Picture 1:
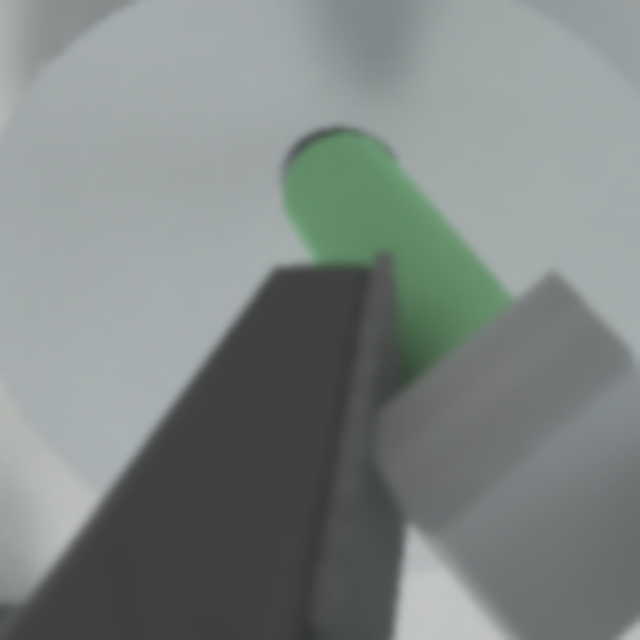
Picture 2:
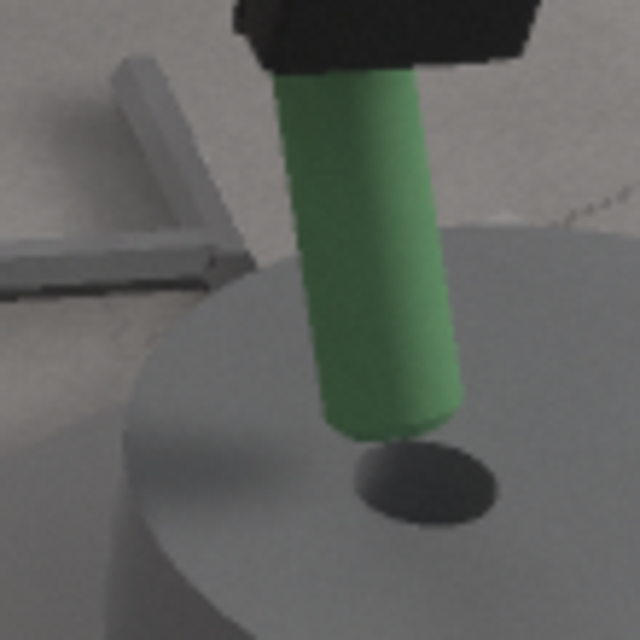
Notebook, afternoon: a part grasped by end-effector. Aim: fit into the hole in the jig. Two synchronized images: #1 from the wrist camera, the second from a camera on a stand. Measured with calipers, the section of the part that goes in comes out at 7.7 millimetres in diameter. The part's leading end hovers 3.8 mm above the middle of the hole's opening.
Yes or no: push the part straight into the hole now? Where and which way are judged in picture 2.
No. Swing the part's tail end 17.0° right and 18.3° towards the camera, pivoting on its tip. Move the part 2.0 mm right. Then slide it straight in.
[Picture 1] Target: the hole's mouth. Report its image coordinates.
(341, 179)
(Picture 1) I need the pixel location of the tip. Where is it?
(336, 184)
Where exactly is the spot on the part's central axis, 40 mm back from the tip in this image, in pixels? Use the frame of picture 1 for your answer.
(577, 506)
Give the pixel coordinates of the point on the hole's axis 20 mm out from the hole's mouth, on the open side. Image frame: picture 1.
(298, 372)
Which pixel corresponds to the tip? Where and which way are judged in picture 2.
(396, 426)
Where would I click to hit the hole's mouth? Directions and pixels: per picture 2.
(423, 483)
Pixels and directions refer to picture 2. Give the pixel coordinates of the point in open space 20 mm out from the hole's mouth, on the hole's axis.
(473, 183)
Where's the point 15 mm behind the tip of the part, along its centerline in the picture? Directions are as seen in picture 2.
(357, 166)
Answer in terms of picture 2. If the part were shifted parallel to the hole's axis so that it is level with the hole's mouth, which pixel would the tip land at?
(387, 482)
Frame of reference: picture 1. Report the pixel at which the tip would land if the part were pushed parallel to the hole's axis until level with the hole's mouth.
(343, 153)
